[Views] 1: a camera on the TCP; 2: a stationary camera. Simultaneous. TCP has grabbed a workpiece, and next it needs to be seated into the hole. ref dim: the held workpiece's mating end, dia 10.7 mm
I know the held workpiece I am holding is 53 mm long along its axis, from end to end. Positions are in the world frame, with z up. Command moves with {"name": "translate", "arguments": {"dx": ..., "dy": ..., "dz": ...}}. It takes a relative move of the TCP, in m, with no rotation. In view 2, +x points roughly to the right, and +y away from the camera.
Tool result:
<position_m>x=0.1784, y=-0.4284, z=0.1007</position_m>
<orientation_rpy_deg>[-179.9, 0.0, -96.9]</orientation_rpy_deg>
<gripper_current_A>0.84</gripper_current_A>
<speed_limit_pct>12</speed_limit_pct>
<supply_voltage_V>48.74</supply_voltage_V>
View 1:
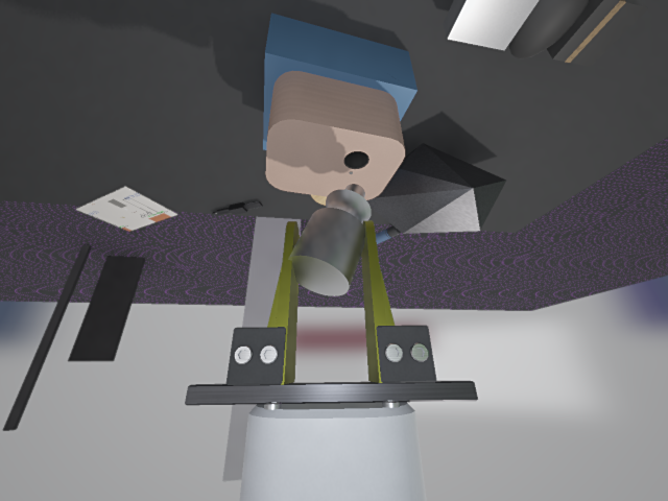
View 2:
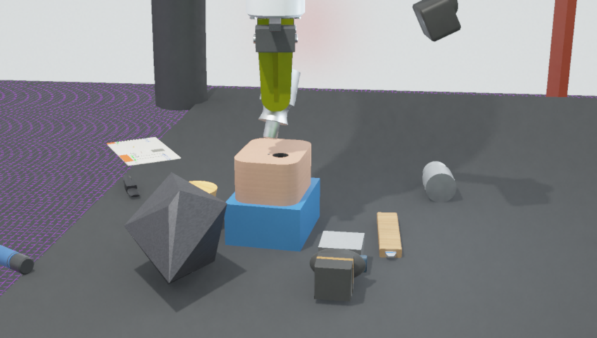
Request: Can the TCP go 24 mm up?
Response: {"name": "translate", "arguments": {"dx": 0.0000, "dy": 0.0000, "dz": 0.0240}}
